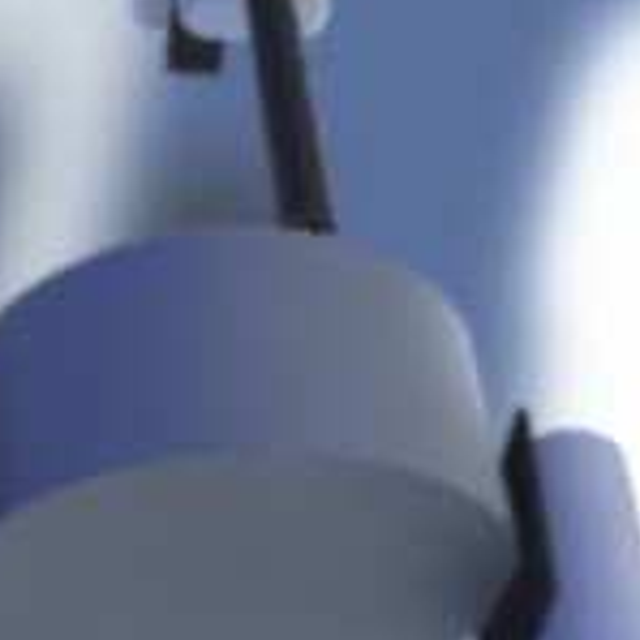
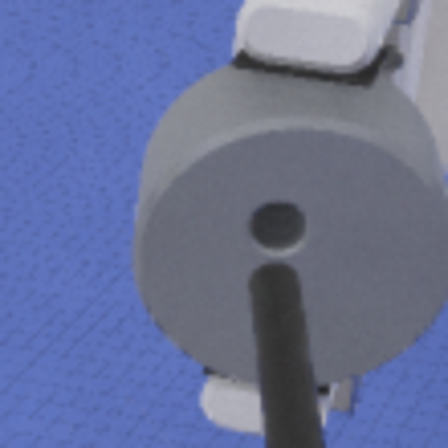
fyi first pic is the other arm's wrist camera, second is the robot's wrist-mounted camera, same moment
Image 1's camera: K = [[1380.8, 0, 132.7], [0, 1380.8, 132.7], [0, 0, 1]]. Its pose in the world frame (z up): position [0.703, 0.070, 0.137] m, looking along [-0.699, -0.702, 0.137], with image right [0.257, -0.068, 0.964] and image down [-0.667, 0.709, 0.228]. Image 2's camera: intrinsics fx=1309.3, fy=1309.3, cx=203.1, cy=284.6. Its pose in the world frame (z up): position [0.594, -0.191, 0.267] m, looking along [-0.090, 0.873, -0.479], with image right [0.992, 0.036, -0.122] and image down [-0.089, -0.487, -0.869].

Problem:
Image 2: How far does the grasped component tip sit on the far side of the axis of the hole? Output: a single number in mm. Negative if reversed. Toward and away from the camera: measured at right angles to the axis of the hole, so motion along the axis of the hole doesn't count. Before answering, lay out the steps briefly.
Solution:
Image 2: tip at (274, 283), hole at (278, 229)
Image 1: tip at (308, 229), hole at (276, 395)
Let g be the gap along the axis, d the offset away from image 2's camera, and s the offset to the right in image 2
s ≈ -0.9 mm
In image 2 it looks 7.2 mm out along the axis: 0.54 g + 0.84 d = 7.2
In image 1 it looks 18.7 mm out along the axis: 0.85 g + 0.18 d + 0.5 s = 18.7
Solving: g = 24.0 mm, d = -6.8 mm
So: -6.8

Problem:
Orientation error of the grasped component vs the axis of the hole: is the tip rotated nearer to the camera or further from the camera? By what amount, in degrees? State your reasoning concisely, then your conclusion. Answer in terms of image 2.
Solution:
Tip at (274, 283)
30 mm back along its center line: (294, 438)
If it were straight, that would be at (279, 431)
The difference has a component of 7.6 px further from the camera
At about 6.51 px/mm, that's 7.6 / 6.51 = 1.2 mm
Its back end leans asin(1.2 / 30) = 2° that way, so its tip points nearer to the camera
So: nearer, 2°
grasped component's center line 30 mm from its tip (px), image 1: (277, 43)
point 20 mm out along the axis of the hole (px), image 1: (258, 245)
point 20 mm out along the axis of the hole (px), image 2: (281, 306)
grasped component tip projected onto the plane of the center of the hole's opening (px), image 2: (270, 191)
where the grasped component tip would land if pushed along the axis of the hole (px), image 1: (335, 404)

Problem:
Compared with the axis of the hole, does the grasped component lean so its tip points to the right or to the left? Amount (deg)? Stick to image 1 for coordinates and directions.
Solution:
right, 1°
